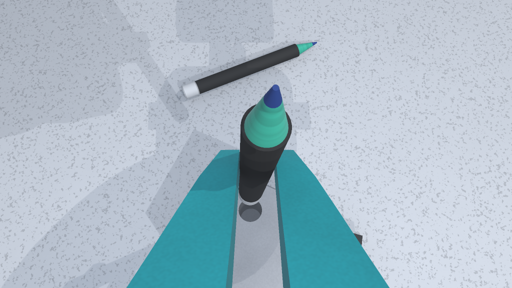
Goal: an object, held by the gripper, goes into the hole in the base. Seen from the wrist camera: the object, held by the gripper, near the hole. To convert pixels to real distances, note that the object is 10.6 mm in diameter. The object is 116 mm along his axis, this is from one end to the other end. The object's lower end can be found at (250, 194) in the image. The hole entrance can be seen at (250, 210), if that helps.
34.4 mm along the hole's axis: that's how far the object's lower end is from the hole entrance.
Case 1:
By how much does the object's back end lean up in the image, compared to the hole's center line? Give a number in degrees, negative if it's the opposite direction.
-6.1
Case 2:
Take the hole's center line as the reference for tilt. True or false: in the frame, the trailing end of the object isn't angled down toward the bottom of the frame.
False
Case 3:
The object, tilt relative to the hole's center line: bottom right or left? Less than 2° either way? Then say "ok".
Left
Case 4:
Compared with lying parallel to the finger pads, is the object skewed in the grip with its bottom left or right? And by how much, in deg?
Left, 2.9°
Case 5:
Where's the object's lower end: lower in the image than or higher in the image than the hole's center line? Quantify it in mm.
Higher, 0.3 mm
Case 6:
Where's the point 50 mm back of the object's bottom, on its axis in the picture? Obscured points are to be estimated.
(255, 172)
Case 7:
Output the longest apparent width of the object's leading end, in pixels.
18 px
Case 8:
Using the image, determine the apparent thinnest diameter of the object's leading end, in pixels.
18 px
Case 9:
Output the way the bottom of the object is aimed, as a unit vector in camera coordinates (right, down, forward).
[-0.05, 0.28, 0.96]
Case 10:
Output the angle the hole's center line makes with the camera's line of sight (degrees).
11.8°
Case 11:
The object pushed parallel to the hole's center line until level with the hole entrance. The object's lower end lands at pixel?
(250, 209)
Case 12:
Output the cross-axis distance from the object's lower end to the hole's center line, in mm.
0.5 mm
